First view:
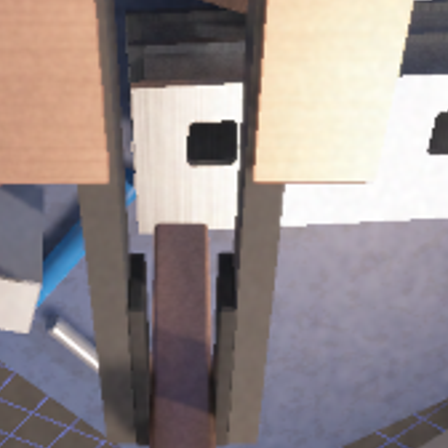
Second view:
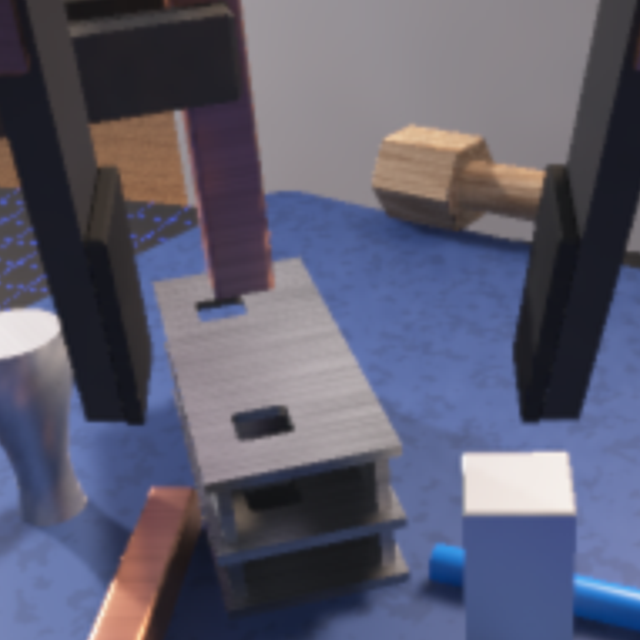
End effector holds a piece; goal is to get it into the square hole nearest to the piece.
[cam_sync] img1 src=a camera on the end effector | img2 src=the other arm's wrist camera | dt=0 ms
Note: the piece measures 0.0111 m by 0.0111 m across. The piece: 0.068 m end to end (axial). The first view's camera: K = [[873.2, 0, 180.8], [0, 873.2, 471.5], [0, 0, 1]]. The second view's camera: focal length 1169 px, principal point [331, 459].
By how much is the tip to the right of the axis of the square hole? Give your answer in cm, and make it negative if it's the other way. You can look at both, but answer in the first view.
-1.0

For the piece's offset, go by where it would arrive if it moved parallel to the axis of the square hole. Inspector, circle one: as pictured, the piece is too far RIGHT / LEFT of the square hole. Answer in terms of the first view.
Left

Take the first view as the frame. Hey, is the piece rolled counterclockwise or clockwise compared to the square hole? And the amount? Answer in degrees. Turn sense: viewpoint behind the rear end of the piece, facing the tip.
0°

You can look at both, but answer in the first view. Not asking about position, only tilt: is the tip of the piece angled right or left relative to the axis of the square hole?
right

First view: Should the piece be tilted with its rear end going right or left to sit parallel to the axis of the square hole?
right

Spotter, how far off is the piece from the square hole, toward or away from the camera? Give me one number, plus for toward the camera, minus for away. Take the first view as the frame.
+3 mm

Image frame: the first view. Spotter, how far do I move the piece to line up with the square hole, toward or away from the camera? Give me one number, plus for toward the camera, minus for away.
-3 mm
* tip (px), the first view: [181, 245]
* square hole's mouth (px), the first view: [212, 144]
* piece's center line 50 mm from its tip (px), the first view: [182, 432]
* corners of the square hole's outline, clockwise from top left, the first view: [187, 122], [239, 119], [237, 165], [187, 167]
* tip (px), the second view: [241, 280]
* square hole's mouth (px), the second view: [262, 422]
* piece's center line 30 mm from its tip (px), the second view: [219, 121]
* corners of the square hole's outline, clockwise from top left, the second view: [229, 414], [285, 403], [296, 431], [238, 442]
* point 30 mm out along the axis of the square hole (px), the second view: [244, 290]
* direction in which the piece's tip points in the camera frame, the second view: [0.08, 0.79, 0.61]
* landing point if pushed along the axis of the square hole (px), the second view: [264, 449]
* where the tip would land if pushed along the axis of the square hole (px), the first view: [168, 140]
